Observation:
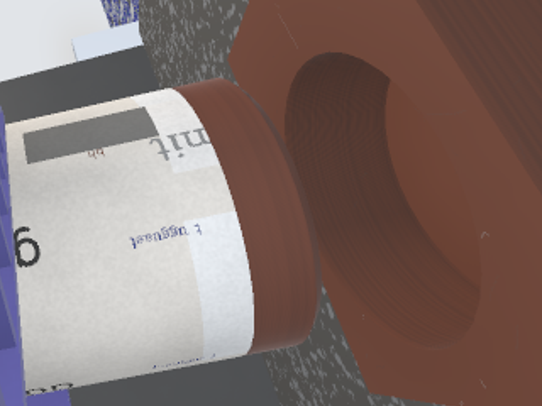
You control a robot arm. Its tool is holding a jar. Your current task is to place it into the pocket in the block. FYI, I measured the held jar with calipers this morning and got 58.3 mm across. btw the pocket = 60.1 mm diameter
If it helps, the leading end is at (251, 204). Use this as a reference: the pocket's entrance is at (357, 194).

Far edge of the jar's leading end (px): (218, 213)
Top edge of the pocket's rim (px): (306, 61)
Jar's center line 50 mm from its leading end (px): (30, 249)
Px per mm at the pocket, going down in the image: 5.1
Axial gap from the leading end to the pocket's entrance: 18.8 mm
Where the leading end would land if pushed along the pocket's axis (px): (338, 184)
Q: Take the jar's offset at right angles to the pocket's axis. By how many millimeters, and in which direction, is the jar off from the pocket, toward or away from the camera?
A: 6.1 mm away from the camera
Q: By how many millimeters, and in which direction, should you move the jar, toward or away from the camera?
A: 6.1 mm toward the camera
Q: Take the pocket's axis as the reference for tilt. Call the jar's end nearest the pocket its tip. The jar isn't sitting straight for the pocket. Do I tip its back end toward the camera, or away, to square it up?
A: Away
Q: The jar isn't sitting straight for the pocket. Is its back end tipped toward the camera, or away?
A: Toward
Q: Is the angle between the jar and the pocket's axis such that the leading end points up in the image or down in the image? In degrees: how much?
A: Down, 1°
